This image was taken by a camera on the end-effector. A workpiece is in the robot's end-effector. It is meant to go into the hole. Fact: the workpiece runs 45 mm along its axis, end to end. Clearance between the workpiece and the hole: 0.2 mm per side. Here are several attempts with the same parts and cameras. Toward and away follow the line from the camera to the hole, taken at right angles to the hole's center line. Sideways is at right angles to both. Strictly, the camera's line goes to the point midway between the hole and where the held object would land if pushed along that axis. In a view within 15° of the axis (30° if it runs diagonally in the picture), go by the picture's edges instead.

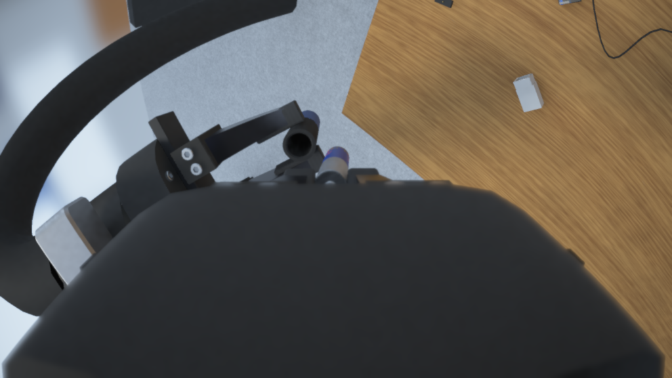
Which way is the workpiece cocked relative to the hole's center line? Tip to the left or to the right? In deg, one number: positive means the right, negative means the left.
5
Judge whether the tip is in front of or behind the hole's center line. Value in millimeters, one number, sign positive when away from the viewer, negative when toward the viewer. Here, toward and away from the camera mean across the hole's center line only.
3.1
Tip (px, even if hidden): x=337, y=157
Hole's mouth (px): x=299, y=145
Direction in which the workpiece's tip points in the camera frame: [0.05, -0.30, 0.95]

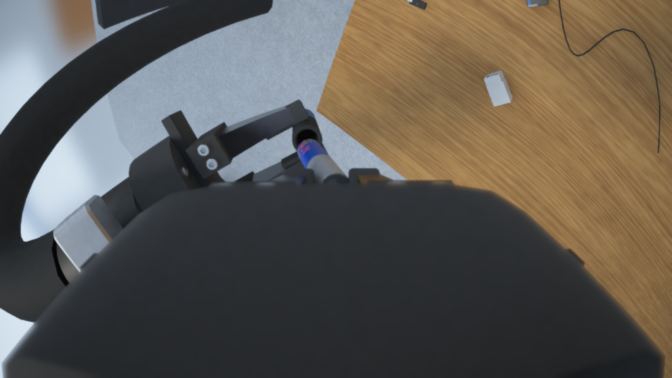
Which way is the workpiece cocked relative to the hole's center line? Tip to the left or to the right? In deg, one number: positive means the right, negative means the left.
-8
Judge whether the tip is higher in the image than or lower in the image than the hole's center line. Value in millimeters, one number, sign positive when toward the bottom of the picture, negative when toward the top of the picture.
0.1
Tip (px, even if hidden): x=309, y=150
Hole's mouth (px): x=307, y=140
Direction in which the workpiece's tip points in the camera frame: [-0.26, -0.38, 0.89]

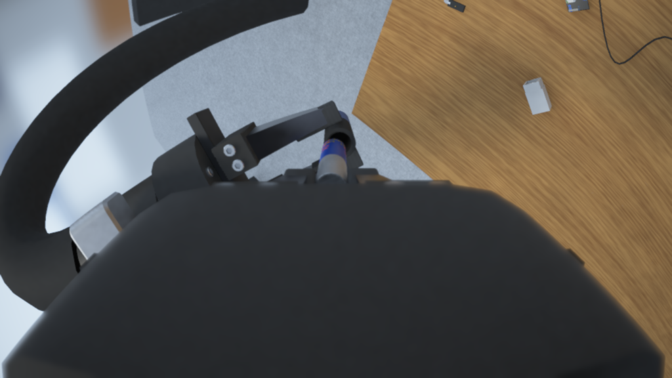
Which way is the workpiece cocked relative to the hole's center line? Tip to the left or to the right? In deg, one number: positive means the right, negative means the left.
2
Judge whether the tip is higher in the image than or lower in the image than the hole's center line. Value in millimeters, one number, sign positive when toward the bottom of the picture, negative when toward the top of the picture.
0.8
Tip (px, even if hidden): x=333, y=150
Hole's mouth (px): x=339, y=143
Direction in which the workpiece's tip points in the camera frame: [0.01, -0.39, 0.92]

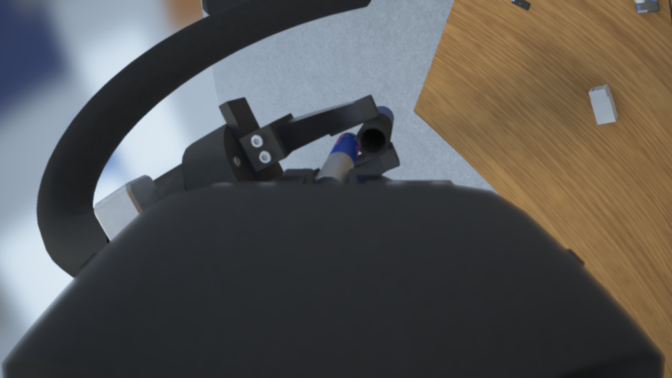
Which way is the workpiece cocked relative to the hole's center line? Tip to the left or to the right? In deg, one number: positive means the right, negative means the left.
-3
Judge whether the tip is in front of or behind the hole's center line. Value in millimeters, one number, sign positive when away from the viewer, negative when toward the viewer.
5.7
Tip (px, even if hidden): x=349, y=143
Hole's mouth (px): x=372, y=141
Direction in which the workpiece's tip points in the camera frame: [0.18, -0.46, 0.87]

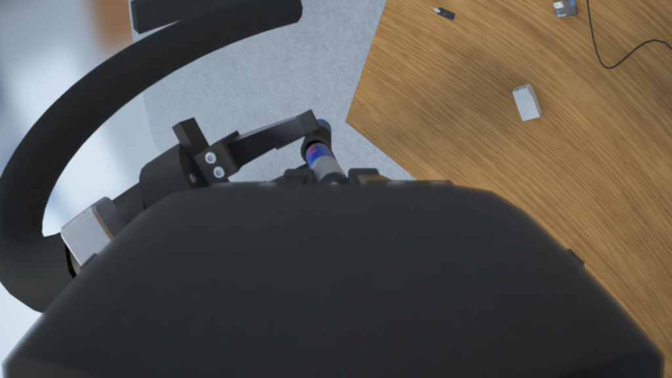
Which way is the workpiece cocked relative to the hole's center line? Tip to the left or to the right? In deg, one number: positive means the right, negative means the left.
-9
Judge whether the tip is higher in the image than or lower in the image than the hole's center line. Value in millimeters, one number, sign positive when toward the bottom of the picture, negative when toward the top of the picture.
-1.6
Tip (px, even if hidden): x=317, y=154
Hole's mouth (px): x=316, y=151
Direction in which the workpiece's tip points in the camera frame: [-0.17, -0.33, 0.93]

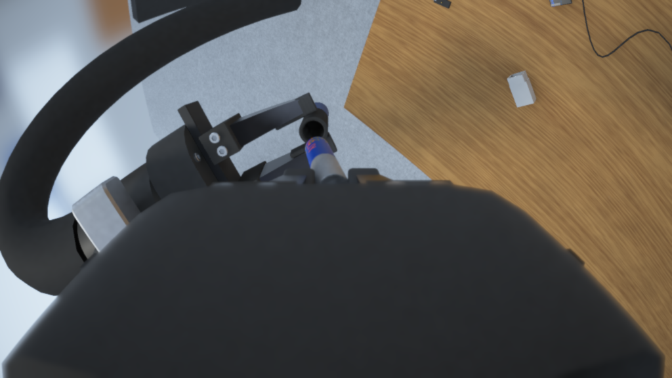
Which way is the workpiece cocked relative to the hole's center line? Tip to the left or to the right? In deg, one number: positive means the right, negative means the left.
-9
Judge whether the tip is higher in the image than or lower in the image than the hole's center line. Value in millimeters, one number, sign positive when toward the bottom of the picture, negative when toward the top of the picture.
1.9
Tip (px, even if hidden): x=316, y=148
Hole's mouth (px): x=313, y=131
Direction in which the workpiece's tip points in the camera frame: [-0.18, -0.41, 0.89]

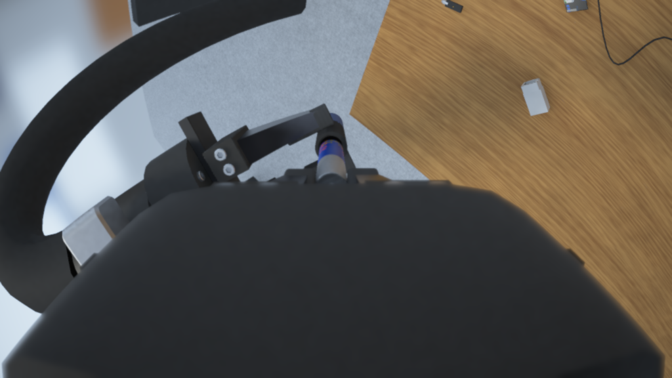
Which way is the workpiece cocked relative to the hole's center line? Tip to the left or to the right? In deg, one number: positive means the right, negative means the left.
0
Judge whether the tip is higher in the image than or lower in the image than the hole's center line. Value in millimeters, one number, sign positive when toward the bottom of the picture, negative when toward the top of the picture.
0.0
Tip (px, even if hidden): x=331, y=151
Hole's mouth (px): x=331, y=147
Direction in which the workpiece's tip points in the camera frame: [-0.02, -0.37, 0.93]

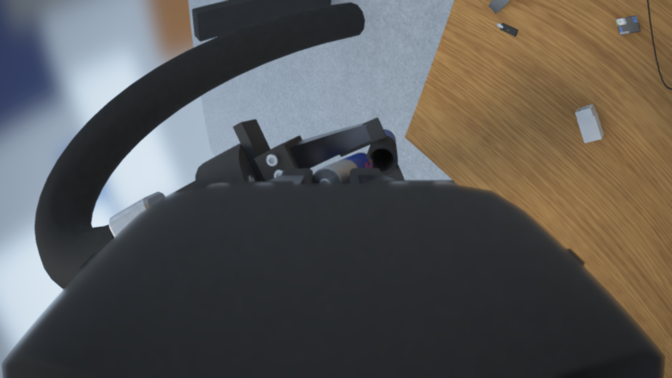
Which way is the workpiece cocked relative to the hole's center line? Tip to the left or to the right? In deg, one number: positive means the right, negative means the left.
10
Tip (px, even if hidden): x=361, y=164
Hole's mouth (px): x=381, y=160
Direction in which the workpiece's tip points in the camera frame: [0.33, -0.21, 0.92]
